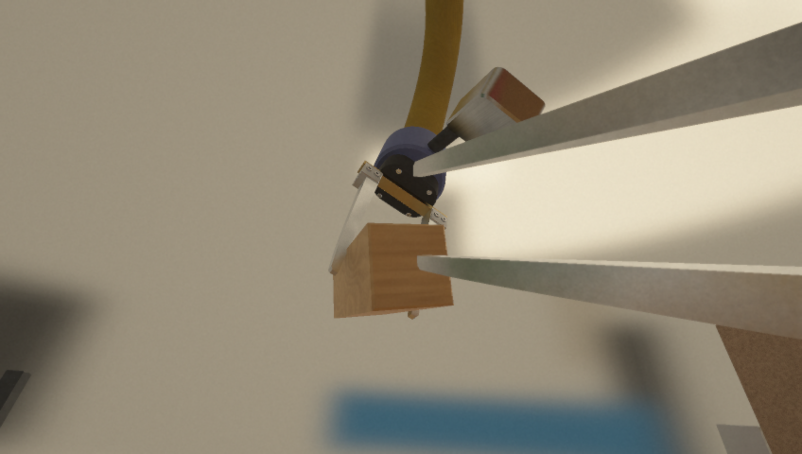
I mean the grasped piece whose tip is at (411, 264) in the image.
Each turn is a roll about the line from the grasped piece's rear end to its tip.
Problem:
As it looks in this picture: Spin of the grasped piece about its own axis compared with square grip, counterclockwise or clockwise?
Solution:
counterclockwise
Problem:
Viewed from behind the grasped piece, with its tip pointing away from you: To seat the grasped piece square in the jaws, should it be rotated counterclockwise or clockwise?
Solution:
counterclockwise
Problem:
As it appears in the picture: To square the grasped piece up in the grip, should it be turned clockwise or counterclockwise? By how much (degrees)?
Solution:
clockwise, 30 deg
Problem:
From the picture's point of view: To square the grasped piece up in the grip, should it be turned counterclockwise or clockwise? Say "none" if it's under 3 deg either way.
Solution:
clockwise
